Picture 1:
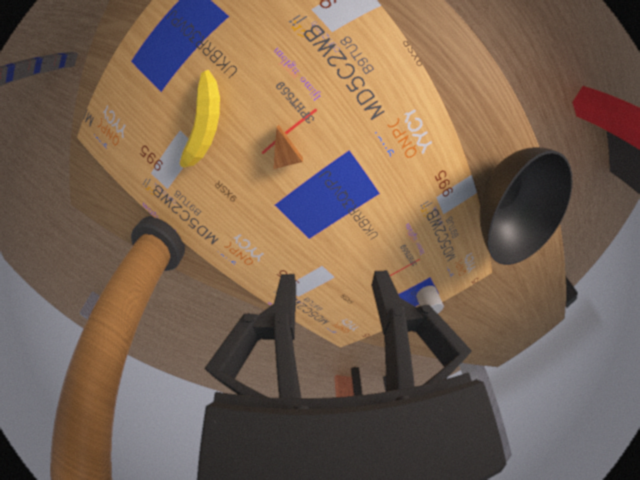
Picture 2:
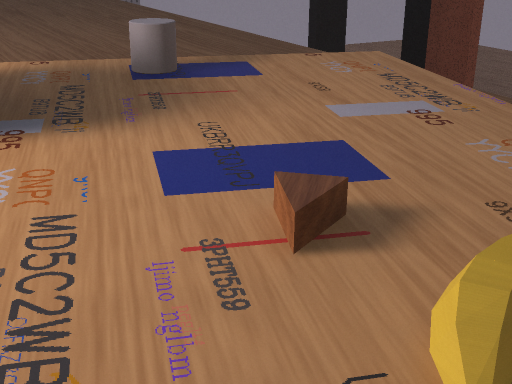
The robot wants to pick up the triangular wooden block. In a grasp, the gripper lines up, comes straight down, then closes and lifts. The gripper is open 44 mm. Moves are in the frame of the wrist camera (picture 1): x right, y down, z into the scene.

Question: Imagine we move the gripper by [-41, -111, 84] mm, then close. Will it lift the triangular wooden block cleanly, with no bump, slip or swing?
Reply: Yes
